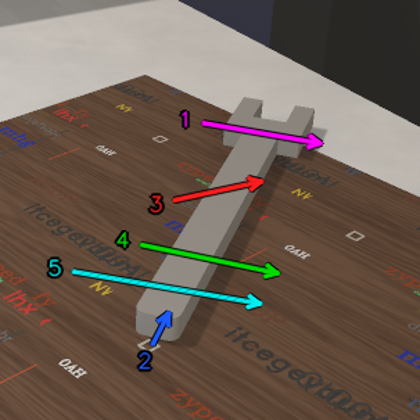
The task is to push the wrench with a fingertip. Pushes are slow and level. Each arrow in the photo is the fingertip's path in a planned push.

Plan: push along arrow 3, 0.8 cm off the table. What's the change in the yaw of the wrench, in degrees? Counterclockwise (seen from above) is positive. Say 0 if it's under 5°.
0
